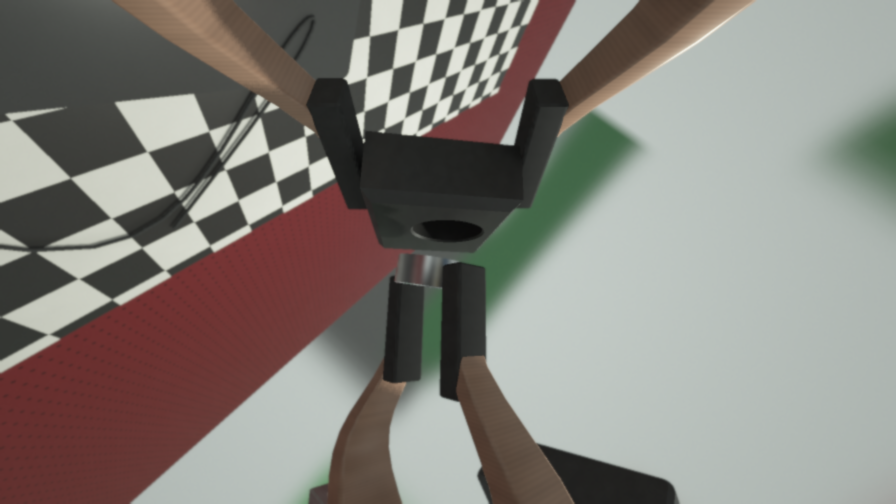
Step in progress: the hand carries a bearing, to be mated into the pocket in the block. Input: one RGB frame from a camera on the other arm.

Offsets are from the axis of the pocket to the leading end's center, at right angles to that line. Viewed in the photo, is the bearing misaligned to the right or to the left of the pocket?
Left
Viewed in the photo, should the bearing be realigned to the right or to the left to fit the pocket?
Right
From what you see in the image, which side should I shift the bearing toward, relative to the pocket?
The right
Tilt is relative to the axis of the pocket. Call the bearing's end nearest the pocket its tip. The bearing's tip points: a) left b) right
b
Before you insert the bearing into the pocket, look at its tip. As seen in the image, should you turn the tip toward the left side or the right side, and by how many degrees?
The left side, 7 degrees
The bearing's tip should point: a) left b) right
a
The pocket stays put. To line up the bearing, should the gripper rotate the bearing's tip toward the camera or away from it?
Rotate the tip 7° away from the camera.
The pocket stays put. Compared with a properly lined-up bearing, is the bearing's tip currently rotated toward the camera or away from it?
The tip is rotated 7° toward the camera.
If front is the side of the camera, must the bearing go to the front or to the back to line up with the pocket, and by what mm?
To the front, 3.6 mm.
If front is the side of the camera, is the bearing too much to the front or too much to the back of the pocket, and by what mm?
Too much to the back, 3.6 mm.
